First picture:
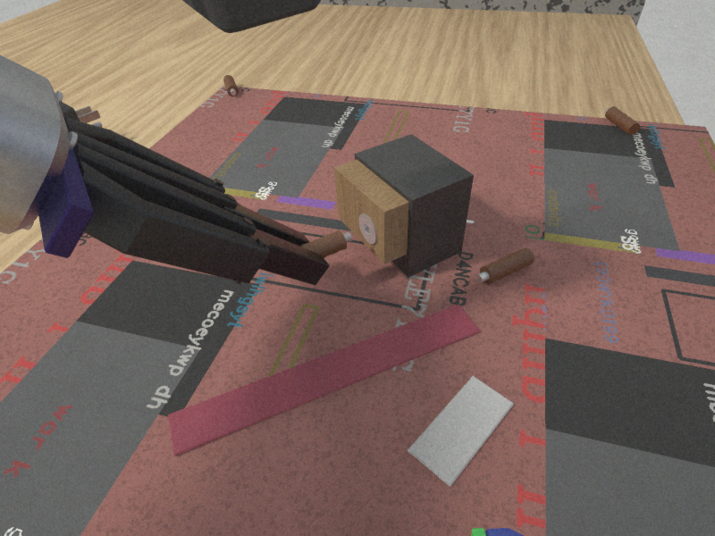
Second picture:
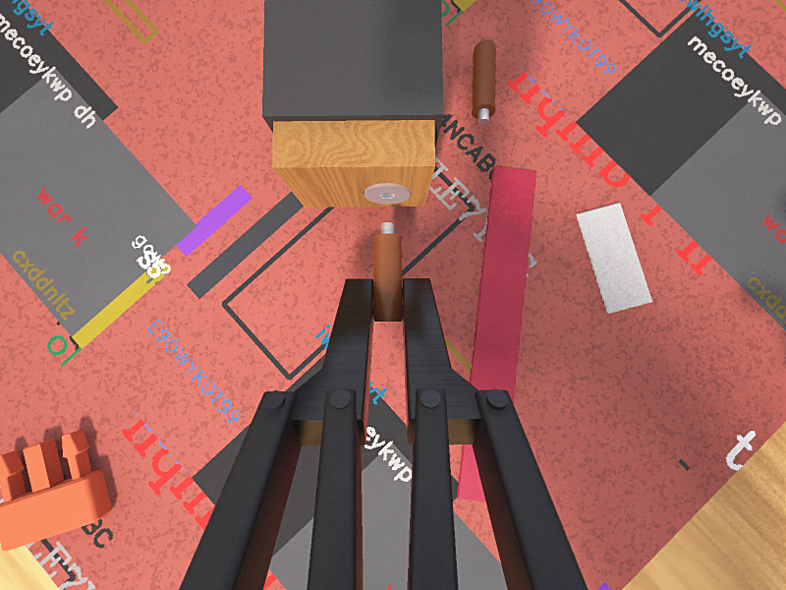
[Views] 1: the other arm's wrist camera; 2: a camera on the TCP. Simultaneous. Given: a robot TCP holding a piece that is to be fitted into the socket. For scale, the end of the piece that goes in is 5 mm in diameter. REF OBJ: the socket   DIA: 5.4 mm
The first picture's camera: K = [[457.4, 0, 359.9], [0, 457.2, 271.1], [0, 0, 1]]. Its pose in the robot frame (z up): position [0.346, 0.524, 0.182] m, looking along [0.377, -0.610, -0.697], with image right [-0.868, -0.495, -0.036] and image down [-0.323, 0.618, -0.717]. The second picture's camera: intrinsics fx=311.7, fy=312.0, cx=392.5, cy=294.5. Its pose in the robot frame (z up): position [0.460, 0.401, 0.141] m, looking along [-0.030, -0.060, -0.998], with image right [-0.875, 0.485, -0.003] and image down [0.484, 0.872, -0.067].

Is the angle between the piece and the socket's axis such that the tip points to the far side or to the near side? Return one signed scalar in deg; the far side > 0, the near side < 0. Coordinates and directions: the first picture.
0
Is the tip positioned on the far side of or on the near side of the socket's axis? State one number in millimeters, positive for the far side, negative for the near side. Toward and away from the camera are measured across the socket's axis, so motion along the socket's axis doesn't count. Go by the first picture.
0
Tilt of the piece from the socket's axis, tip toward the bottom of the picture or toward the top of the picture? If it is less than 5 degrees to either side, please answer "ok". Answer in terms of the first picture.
ok
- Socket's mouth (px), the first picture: (366, 229)
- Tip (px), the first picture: (349, 236)
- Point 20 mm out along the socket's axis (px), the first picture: (333, 243)
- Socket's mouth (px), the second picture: (387, 195)
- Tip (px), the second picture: (387, 224)
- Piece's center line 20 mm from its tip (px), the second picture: (387, 279)
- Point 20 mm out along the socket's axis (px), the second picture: (387, 250)
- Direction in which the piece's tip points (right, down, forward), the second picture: [-0.01, -1.00, 0.07]
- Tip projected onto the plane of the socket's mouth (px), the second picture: (387, 195)
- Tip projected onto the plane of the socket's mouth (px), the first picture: (366, 229)
